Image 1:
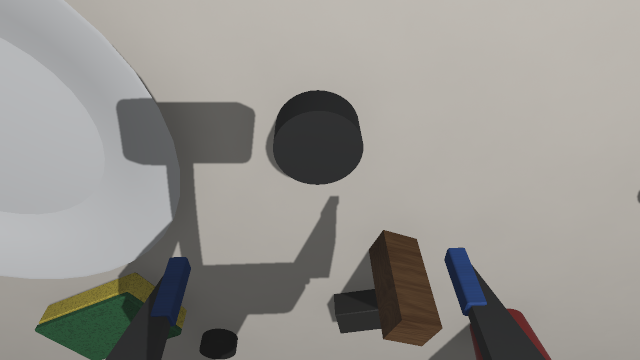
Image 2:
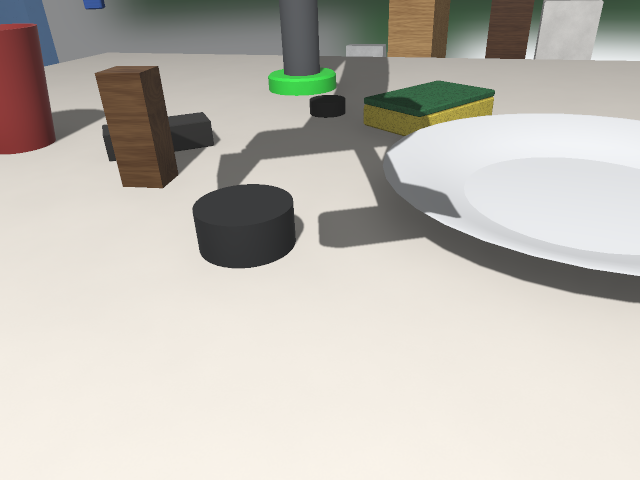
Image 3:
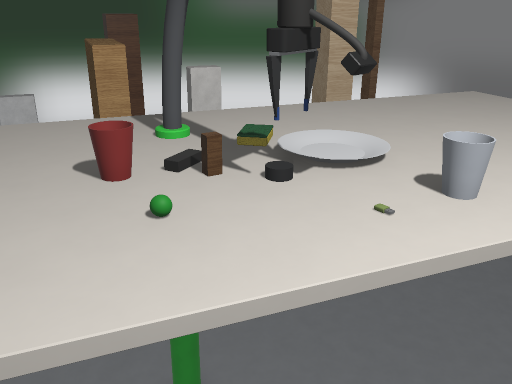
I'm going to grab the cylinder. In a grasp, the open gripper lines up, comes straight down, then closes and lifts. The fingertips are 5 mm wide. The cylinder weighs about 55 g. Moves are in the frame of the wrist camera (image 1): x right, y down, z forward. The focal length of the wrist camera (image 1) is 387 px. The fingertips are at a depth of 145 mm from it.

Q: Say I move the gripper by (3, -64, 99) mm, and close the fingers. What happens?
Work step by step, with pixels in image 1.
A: Open fingertips: (247, 126) and (399, 122)
Their height above the table: 10 mm
Way in: clear.
The fingers overlap it by 15 mm from their tips.
Width at the pads: 53 mm
Once gripped, the pads press on it about 15° from head-on.
Weight: about 55 g
Center of mass: (317, 139), 9 mm horizontally from the middle of where it's gripped
The pads can hold that.
Answer: It's held firmly, and lifts cleanly.

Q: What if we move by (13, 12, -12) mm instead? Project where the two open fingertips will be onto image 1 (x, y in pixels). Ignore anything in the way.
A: (215, 305) and (494, 295)

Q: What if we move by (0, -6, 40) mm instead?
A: (218, 231) and (418, 224)

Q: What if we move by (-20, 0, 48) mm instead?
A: (181, 241) and (373, 235)

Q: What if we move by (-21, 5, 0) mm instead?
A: (132, 276) and (389, 267)

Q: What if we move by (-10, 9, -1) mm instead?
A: (161, 285) and (417, 277)

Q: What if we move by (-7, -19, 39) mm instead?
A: (201, 204) and (403, 198)

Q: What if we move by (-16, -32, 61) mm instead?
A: (198, 177) and (378, 172)

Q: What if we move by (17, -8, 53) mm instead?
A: (257, 224) and (444, 218)
